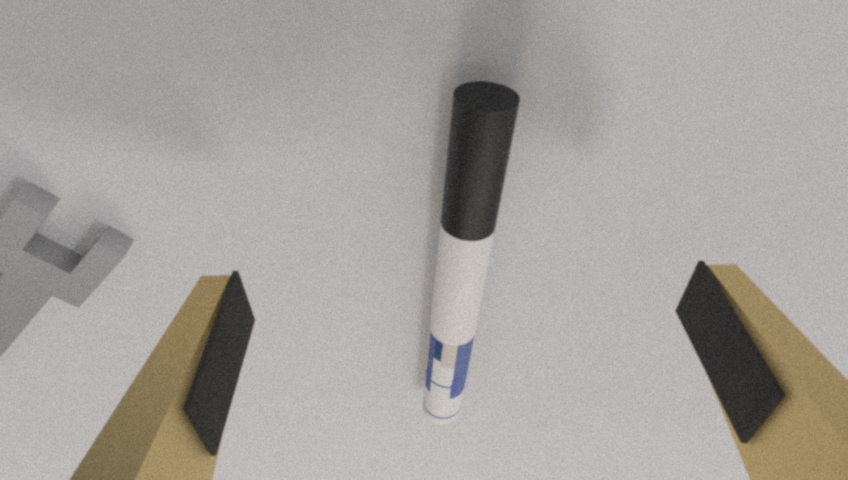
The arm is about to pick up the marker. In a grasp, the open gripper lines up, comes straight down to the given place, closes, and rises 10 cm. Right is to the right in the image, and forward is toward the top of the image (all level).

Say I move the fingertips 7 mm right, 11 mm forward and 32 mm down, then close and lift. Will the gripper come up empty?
Yes.

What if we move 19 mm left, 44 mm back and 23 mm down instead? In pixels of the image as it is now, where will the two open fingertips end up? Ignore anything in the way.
(234, 340) and (546, 333)

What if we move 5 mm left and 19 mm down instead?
(246, 238) and (636, 230)

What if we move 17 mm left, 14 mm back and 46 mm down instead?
(236, 215) and (553, 209)

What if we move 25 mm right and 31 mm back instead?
(373, 375) and (743, 366)
